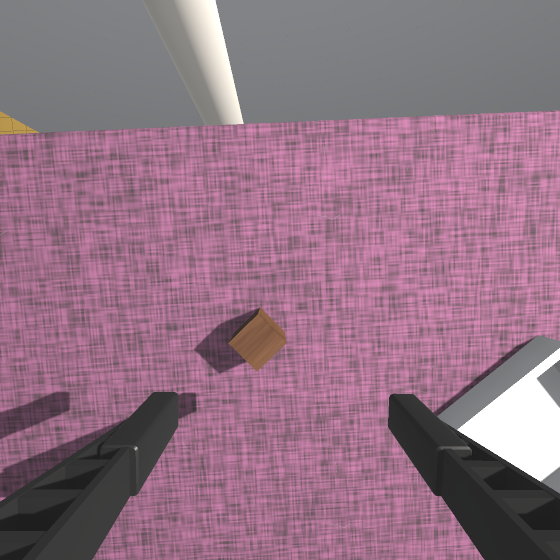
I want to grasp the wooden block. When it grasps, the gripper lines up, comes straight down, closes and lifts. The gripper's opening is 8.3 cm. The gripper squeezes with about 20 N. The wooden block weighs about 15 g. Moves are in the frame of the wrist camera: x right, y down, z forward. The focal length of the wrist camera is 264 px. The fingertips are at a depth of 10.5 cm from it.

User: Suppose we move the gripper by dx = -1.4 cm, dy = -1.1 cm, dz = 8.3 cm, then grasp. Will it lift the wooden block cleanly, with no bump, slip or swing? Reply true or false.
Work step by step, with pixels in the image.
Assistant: Open fingertips: [203, 337] and [320, 338]
Their height above the table: 2.5 cm
Way in: clear.
The fingers overlap it by 0.5 cm from their tips.
Width at the pads: 3.9 cm
Once gripped, the pads press on it head-on.
Weight: about 15 g
Center of mass: [258, 337], 0.2 cm horizontally from the middle of where it's gripped
The pads can hold that.
Answer: true
